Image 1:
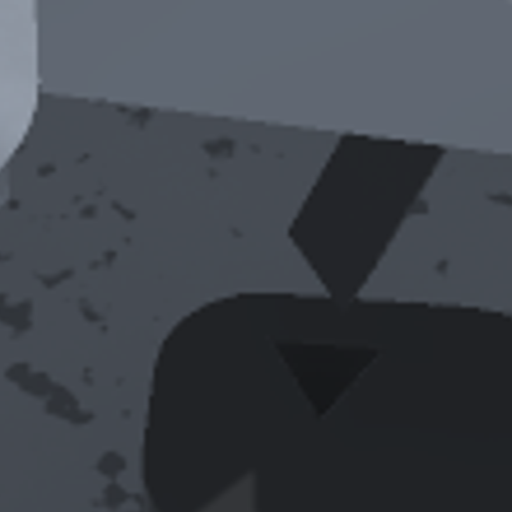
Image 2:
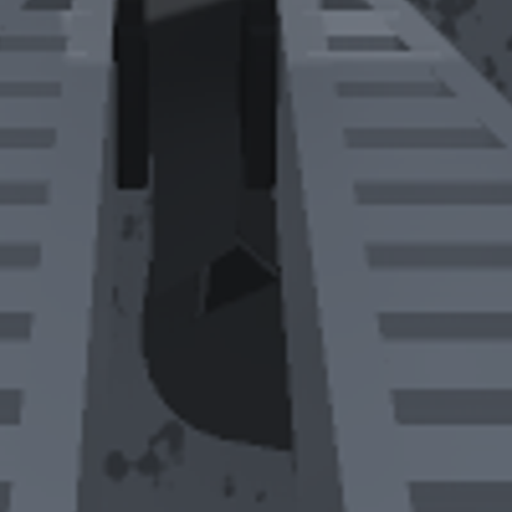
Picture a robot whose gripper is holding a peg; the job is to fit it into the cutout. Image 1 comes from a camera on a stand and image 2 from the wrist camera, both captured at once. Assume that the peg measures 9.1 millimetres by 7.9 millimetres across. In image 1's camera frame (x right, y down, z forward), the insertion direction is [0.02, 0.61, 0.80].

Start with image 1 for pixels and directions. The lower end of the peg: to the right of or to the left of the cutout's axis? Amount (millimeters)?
Right, 0.8 mm
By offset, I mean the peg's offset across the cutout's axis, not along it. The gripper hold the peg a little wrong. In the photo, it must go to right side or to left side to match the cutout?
Left side
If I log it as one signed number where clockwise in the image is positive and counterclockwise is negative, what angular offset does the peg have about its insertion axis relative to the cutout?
-10°
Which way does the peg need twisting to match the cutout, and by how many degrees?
Clockwise, 10°
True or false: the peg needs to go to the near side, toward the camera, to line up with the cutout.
True
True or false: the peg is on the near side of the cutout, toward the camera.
False
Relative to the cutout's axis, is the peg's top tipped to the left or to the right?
Right
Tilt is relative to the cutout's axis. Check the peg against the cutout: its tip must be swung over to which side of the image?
Right
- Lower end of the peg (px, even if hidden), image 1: x=336, y=269
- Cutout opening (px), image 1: x=325, y=367
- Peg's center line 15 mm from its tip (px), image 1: x=402, y=159
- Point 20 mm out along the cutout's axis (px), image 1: x=329, y=209
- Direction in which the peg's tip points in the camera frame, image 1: [-0.32, 0.55, 0.78]
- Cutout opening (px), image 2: x=229, y=267
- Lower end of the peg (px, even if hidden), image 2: x=180, y=250
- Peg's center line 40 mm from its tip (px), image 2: x=182, y=38
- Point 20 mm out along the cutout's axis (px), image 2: x=224, y=258
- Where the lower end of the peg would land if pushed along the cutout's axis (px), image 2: x=184, y=254
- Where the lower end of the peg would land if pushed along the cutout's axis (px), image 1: x=335, y=326
